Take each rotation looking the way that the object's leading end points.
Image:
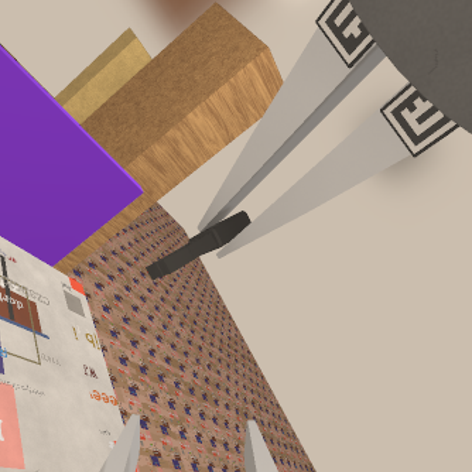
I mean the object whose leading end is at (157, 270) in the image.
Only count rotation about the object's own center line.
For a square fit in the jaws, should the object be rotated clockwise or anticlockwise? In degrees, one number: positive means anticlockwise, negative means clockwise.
-13
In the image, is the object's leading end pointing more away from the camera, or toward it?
Toward
